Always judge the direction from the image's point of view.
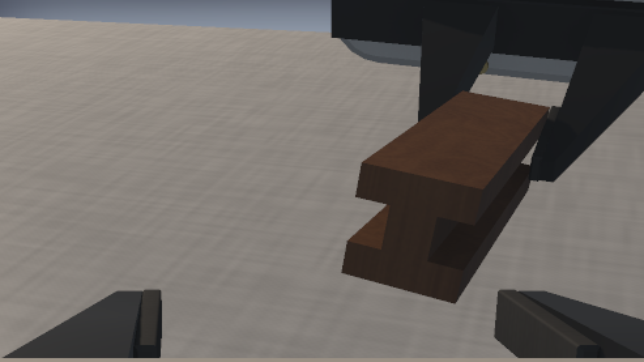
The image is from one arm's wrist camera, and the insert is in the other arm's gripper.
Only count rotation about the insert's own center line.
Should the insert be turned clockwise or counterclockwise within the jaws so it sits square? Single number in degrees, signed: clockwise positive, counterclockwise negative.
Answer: -4
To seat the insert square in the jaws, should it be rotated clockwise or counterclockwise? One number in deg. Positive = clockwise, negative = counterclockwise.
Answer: -4
